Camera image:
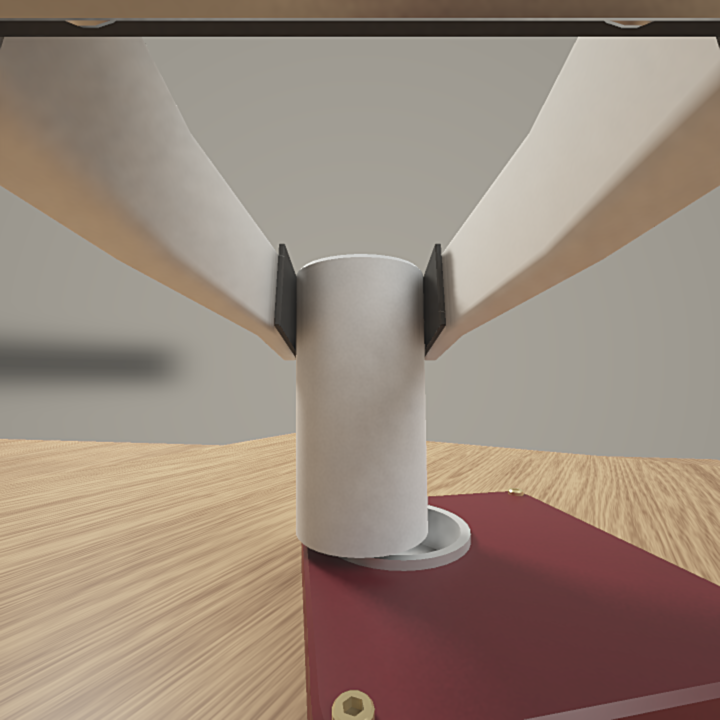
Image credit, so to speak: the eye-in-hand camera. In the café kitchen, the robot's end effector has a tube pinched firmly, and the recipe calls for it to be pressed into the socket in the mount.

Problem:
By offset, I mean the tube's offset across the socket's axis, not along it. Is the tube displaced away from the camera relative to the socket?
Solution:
No
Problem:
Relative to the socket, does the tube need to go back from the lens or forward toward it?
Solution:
Back from the lens, 4.6 mm.
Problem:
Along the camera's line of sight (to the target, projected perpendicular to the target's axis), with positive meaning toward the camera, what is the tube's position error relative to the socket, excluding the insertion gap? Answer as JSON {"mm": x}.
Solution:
{"mm": 4.6}
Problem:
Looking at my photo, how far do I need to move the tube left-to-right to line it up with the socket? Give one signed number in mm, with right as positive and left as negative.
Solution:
+10.1 mm
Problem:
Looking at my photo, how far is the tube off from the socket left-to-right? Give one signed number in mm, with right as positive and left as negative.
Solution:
-10.1 mm
